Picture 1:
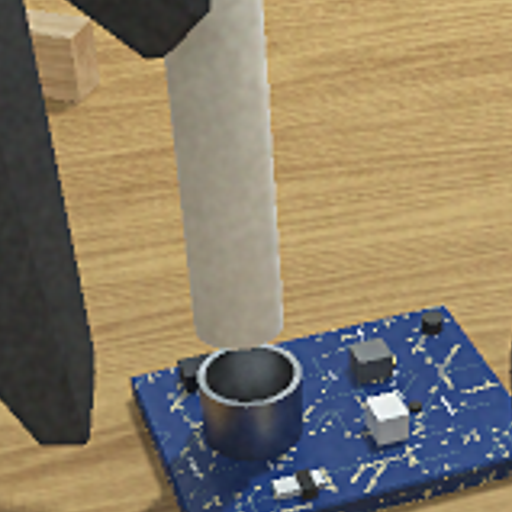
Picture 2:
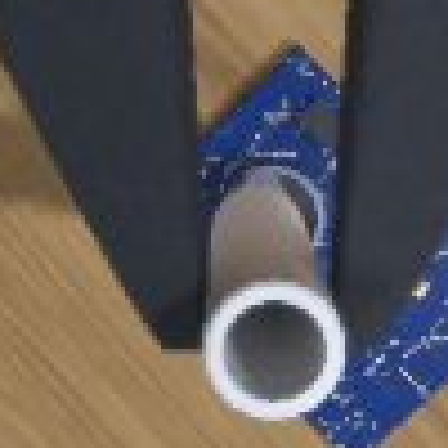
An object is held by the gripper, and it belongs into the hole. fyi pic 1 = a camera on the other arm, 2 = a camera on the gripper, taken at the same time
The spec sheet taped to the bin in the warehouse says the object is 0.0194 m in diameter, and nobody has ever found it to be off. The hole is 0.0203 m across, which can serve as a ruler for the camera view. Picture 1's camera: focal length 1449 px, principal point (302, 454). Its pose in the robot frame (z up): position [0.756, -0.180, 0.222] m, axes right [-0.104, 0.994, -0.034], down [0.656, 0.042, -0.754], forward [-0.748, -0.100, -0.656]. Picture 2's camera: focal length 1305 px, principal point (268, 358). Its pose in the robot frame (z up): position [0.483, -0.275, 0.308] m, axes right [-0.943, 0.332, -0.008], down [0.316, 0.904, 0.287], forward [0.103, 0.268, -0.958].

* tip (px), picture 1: (239, 325)
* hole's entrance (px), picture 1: (249, 373)
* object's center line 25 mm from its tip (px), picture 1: (229, 222)
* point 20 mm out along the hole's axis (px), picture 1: (244, 300)
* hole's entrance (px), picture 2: (272, 218)
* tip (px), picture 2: (257, 231)
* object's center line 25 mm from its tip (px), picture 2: (260, 252)
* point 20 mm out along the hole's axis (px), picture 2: (271, 236)
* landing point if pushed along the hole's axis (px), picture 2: (258, 218)
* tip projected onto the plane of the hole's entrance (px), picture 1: (243, 381)
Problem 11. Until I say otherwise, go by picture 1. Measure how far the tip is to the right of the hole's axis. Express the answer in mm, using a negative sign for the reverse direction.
-1.5
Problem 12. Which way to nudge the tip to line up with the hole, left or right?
right
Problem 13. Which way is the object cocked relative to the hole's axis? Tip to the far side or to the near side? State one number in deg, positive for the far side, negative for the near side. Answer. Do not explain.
-3
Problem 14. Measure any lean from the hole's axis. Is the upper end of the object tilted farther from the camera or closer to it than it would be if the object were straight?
farther
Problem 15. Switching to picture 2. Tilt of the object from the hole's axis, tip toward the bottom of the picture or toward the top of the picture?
down
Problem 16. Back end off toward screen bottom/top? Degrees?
Toward screen top, 2°
